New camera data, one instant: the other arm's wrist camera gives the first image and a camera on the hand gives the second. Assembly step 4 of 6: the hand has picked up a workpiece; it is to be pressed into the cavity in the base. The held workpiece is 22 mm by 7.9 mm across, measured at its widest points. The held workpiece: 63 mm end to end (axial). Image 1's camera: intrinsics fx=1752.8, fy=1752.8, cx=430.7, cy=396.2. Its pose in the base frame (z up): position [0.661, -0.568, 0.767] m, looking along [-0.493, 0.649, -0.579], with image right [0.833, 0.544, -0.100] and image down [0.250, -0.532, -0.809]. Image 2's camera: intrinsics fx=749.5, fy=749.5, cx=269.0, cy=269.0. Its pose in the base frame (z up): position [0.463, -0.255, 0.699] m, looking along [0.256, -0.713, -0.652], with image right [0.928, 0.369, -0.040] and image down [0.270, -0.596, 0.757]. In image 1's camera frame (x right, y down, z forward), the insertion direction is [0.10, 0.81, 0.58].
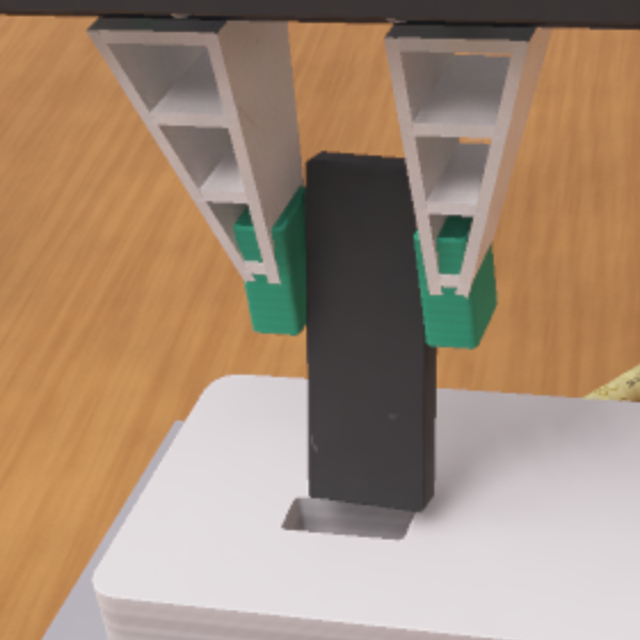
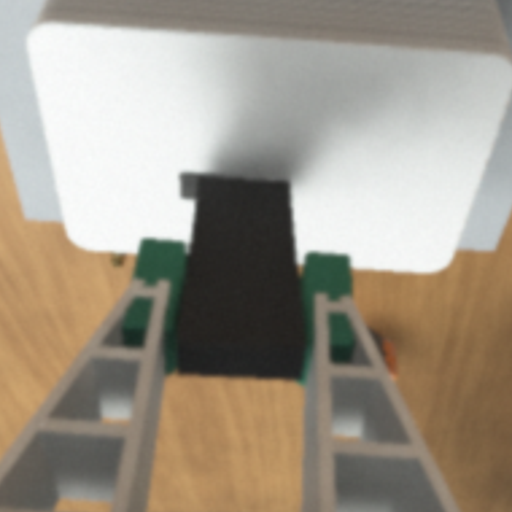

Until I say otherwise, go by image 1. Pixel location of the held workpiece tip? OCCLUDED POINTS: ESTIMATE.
(371, 498)
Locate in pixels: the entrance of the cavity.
(348, 518)
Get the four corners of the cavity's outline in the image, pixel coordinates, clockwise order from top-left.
(295, 496), (417, 506), (403, 540), (279, 529)
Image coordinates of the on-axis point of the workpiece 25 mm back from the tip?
(371, 370)
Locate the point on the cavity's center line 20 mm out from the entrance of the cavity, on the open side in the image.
(334, 431)
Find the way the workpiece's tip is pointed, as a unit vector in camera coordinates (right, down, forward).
[-0.02, 0.93, 0.36]
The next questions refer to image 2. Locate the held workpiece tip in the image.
(243, 191)
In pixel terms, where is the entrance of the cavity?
(227, 188)
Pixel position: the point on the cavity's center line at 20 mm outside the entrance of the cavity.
(220, 248)
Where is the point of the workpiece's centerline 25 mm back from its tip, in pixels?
(242, 246)
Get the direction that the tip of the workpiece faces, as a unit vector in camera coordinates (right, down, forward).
[-0.02, -0.55, 0.83]
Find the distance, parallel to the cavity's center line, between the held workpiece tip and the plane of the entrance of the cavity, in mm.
3.2 mm
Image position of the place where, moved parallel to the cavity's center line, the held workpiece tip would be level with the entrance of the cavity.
(244, 182)
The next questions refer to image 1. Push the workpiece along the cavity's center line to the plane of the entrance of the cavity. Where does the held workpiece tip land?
(373, 511)
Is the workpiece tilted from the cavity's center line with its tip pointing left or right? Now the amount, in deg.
left, 8.4°
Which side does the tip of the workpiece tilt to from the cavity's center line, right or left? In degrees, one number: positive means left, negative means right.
8.4
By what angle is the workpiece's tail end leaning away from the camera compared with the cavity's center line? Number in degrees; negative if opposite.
13.9
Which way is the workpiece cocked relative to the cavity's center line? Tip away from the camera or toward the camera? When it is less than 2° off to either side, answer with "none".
toward
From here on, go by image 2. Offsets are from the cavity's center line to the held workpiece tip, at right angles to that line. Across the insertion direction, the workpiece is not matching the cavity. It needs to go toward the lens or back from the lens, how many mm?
Back from the lens, 2.6 mm.
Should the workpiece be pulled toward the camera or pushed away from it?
pushed
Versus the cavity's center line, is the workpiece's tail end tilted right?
yes
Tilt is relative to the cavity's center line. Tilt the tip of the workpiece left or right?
Right
